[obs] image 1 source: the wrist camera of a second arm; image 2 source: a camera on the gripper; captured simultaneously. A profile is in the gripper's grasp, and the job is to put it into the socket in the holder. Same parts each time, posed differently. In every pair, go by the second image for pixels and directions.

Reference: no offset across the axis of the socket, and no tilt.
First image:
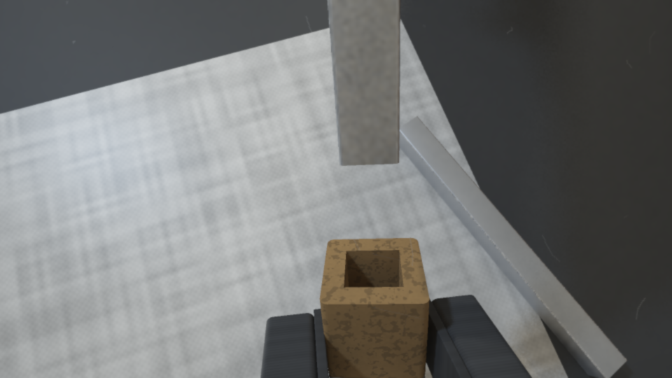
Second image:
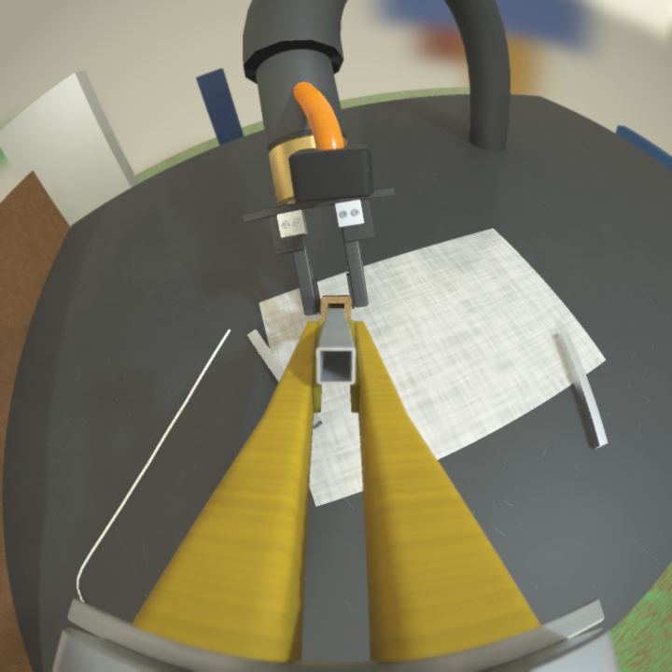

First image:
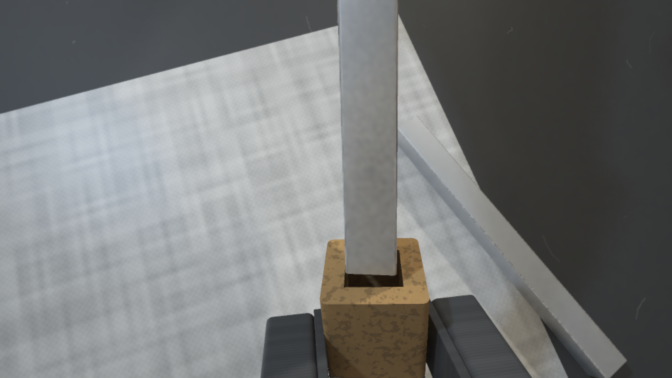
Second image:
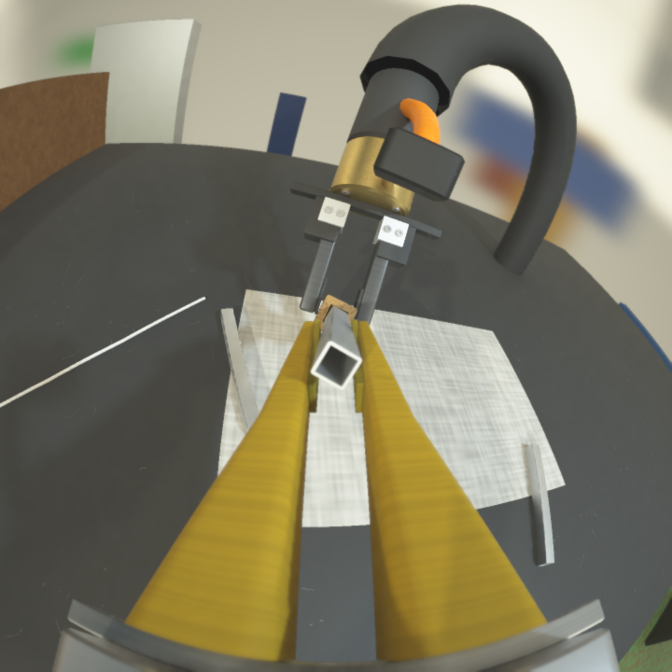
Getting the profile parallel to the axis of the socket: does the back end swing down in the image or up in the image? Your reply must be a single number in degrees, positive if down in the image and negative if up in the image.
-12
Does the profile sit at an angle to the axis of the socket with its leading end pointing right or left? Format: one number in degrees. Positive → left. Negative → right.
-7
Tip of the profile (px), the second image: [336, 316]
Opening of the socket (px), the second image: [335, 316]
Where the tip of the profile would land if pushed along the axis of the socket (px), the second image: [335, 316]
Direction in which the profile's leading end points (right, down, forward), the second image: [0.00, -0.18, 0.98]

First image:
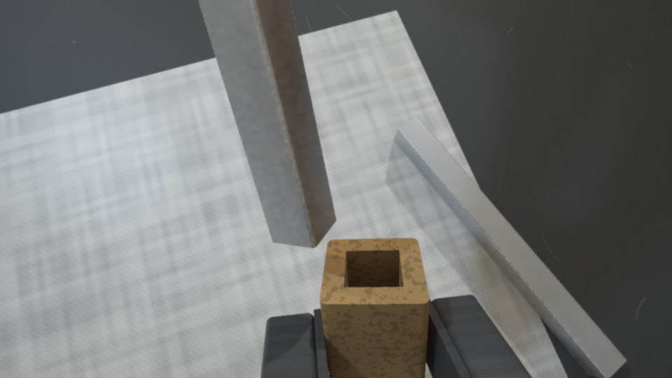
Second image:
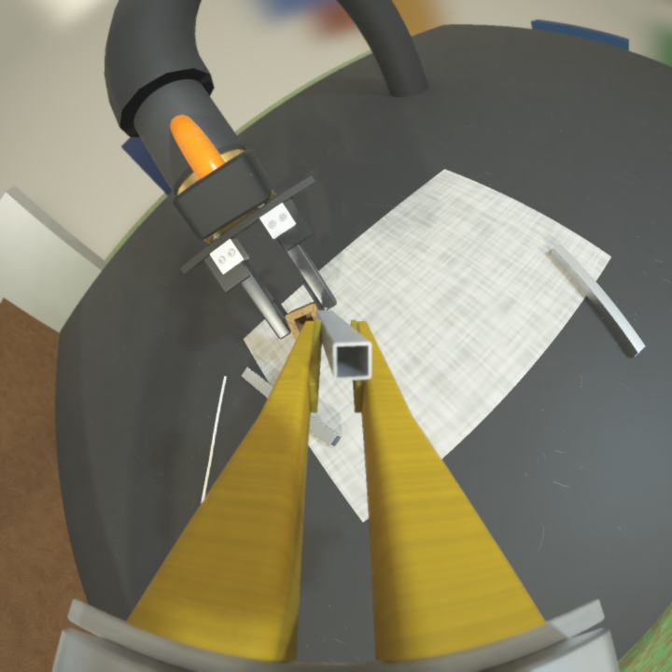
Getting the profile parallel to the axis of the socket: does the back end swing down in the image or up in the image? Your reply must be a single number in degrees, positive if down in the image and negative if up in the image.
2
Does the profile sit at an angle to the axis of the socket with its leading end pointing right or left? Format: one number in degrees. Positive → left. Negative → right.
6
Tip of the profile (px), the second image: [324, 318]
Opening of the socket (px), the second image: [305, 324]
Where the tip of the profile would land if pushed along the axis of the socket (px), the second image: [325, 316]
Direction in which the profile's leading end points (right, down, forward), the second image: [-0.10, -0.16, 0.98]

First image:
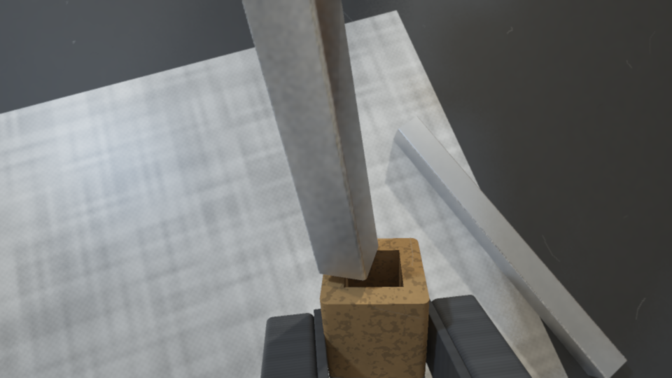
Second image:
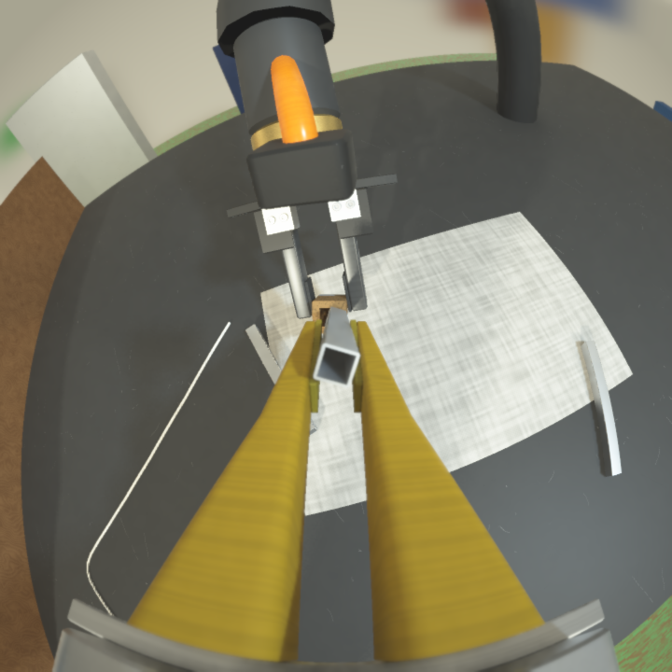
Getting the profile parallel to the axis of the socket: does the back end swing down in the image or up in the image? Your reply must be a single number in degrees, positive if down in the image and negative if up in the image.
6
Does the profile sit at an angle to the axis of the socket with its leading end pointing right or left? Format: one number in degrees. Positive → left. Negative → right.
5
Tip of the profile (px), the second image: [336, 316]
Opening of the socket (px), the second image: [329, 317]
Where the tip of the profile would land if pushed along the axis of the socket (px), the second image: [336, 315]
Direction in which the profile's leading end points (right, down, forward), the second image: [0.00, -0.18, 0.98]

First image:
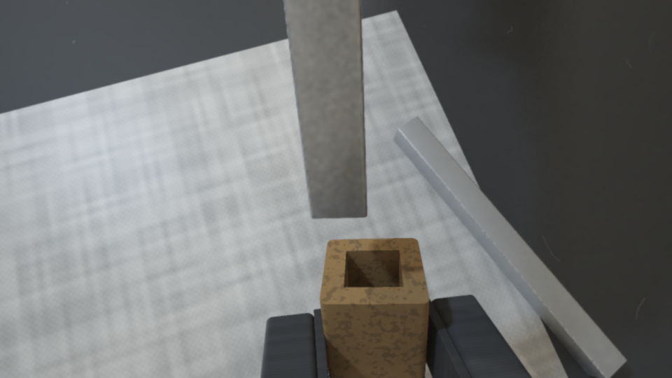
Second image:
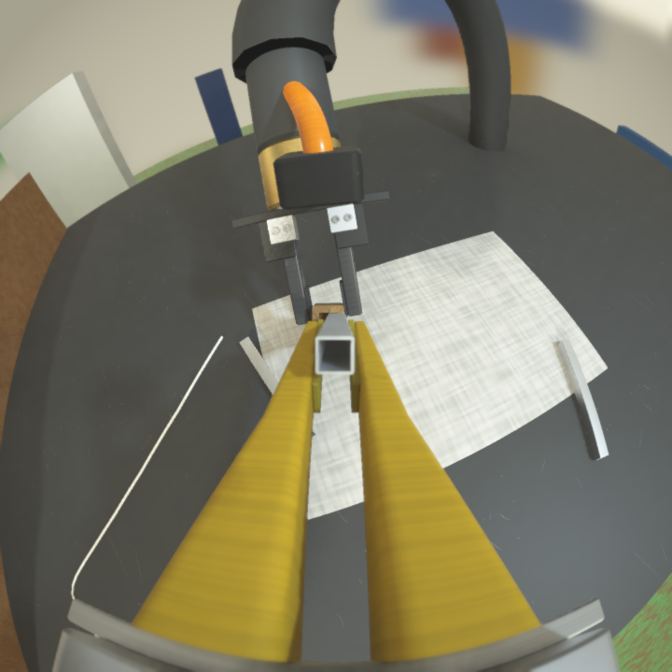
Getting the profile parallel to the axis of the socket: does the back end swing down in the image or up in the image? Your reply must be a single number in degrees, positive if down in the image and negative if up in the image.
3
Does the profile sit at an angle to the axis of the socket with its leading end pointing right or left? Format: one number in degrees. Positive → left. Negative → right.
0
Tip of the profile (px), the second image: [336, 321]
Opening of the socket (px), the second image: [328, 321]
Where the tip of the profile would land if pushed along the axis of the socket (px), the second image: [336, 317]
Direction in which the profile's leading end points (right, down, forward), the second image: [0.01, -0.13, 0.99]

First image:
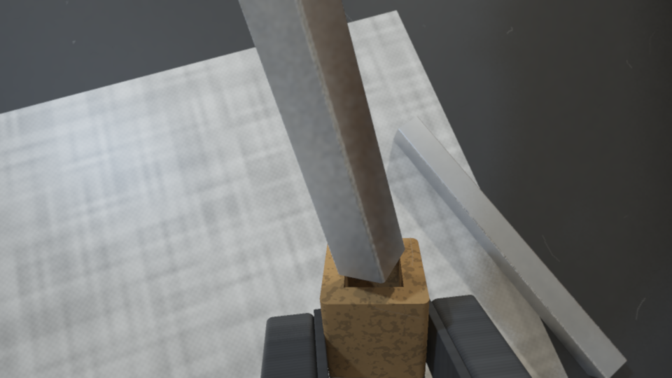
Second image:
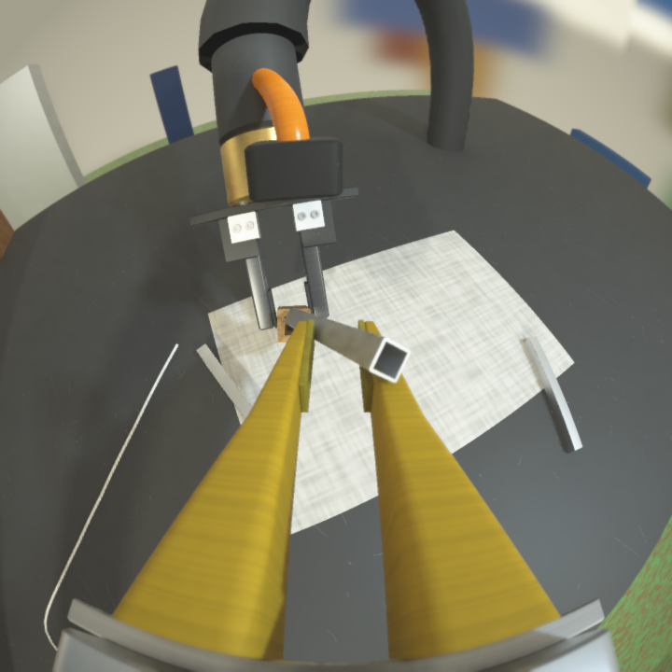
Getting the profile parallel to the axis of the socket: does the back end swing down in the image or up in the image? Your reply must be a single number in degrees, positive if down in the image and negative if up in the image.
0
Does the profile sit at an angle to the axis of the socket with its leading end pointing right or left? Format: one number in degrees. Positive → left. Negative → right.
12
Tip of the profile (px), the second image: [294, 318]
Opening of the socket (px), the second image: [294, 325]
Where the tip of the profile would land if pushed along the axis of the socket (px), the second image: [294, 317]
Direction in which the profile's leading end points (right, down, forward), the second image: [-0.37, -0.16, 0.92]
